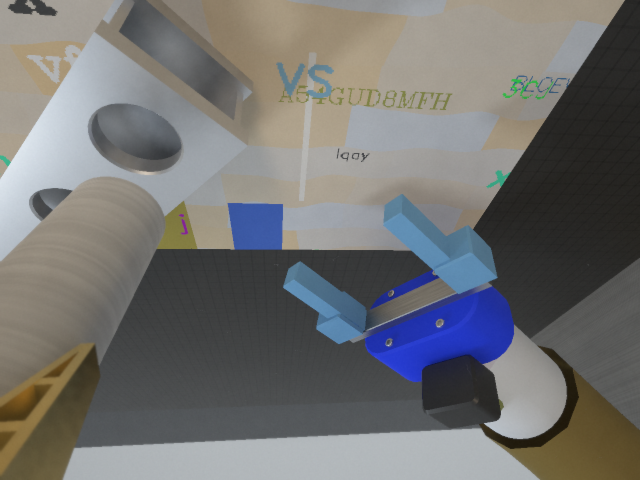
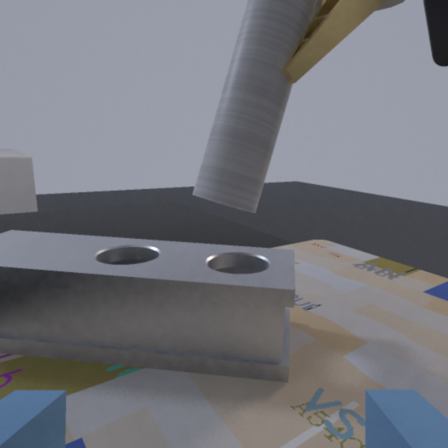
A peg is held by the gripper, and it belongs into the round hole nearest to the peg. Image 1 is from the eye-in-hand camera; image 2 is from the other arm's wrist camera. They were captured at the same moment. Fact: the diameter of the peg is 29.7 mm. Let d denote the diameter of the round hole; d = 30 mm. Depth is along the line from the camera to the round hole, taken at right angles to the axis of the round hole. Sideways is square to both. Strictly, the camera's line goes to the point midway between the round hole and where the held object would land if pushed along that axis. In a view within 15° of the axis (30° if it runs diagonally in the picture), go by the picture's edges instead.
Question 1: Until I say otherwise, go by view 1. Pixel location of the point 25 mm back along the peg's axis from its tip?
(84, 264)
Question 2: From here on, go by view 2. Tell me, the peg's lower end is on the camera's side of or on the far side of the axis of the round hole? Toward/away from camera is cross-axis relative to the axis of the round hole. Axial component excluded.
Camera's side
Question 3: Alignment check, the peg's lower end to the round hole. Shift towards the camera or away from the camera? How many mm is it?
3 mm away
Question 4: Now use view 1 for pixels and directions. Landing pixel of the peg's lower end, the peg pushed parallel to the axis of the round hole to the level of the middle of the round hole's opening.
(138, 159)
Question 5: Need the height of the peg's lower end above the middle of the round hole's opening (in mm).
29
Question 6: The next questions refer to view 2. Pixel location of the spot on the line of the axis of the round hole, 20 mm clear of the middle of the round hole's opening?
(239, 222)
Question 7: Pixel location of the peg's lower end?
(224, 204)
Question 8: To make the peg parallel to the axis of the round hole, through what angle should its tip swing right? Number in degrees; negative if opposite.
14
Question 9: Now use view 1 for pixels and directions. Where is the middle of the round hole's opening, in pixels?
(137, 142)
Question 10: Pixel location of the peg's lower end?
(118, 217)
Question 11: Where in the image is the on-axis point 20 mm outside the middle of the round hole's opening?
(123, 181)
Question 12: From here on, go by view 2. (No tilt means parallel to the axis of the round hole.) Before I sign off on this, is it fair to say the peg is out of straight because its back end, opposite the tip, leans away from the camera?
Yes
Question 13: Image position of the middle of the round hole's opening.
(238, 262)
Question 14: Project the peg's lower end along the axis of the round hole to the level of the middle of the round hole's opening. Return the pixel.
(222, 263)
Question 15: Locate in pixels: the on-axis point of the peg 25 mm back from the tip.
(239, 151)
